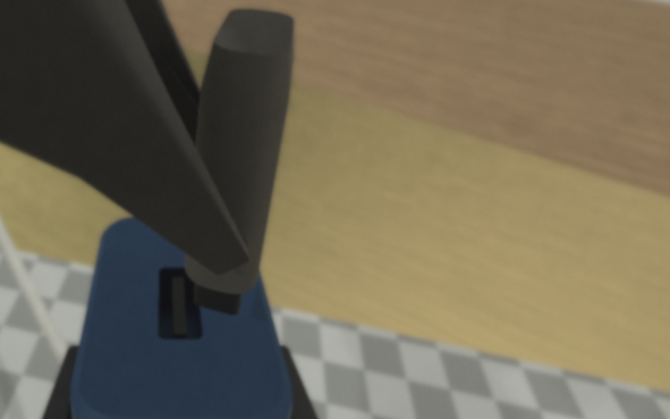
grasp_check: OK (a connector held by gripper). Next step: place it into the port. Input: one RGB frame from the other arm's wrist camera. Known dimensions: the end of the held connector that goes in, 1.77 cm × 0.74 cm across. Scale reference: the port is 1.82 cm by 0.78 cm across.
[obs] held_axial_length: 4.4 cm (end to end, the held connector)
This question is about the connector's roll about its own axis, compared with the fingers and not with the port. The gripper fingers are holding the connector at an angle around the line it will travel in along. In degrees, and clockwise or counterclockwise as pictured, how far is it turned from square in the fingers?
16 degrees, clockwise
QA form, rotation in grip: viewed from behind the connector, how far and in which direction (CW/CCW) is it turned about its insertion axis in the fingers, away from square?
16° CW
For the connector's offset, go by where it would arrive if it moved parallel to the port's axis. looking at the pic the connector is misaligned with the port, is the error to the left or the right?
to the right
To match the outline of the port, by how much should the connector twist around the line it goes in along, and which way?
Anticlockwise, 16°.
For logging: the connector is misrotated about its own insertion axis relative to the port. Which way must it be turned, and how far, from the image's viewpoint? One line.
counterclockwise 16 degrees
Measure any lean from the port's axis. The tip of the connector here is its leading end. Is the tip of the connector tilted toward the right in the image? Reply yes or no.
no
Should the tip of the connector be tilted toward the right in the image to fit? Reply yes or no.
yes
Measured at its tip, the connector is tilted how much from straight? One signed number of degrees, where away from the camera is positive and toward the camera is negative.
+6°
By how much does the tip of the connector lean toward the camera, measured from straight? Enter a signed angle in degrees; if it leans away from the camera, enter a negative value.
-6°
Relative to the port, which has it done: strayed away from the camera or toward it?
toward
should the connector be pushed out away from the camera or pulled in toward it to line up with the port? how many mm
pushed out away from the camera, 4.3 mm
